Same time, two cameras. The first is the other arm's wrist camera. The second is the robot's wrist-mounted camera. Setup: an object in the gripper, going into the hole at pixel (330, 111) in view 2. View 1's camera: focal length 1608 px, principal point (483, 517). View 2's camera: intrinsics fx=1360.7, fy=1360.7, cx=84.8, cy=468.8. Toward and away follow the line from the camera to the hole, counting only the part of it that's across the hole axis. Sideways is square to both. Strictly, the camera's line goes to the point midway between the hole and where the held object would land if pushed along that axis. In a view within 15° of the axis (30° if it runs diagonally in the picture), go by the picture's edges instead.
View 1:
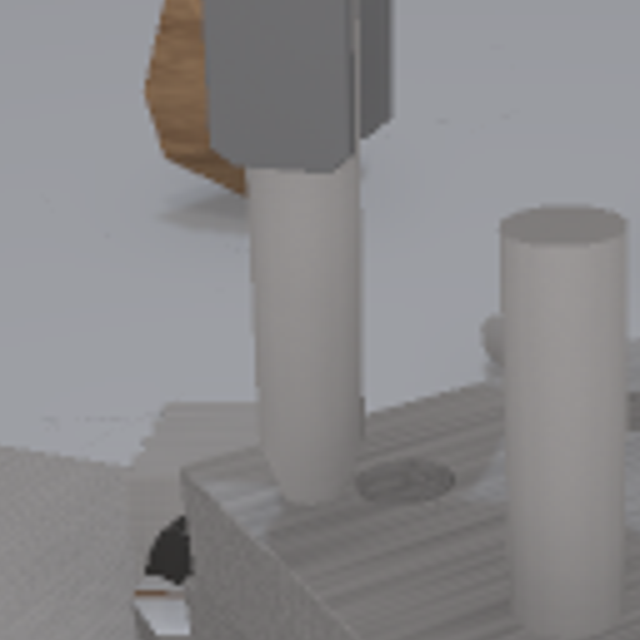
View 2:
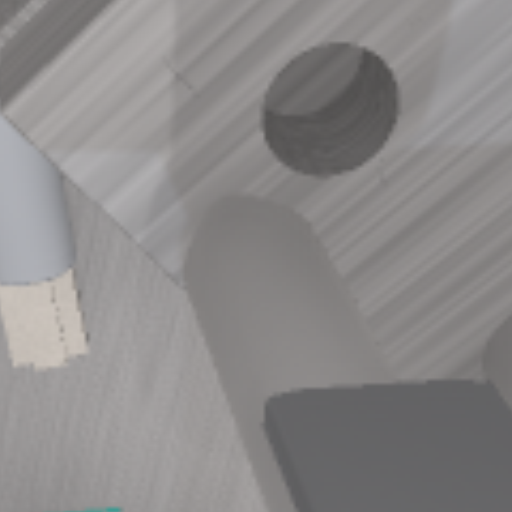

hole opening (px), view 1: (404, 481)
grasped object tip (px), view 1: (313, 490)
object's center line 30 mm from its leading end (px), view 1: (306, 258)
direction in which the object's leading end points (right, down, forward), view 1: [-0.02, 0.88, 0.48]
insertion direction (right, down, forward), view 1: [0.03, 0.88, 0.48]
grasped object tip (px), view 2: (235, 230)
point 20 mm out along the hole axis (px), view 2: (378, 201)
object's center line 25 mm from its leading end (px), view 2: (296, 361)
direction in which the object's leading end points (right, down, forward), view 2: [-0.11, -0.56, 0.82]
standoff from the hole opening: 3 mm
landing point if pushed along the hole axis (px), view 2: (230, 215)
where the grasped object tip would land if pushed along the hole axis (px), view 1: (315, 514)
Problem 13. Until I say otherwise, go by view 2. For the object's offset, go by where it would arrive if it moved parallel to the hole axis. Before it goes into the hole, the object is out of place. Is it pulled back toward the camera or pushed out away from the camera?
Pushed out
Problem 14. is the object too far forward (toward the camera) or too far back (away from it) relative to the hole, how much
too far back, 6 mm
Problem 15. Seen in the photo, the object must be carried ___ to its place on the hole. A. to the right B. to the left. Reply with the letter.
A
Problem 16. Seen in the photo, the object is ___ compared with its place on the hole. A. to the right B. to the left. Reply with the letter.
B
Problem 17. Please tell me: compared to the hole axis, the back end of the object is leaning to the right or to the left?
right
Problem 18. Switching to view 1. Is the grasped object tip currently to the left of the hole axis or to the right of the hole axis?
left
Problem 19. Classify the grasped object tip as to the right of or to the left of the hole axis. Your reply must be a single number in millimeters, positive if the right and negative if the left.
-11
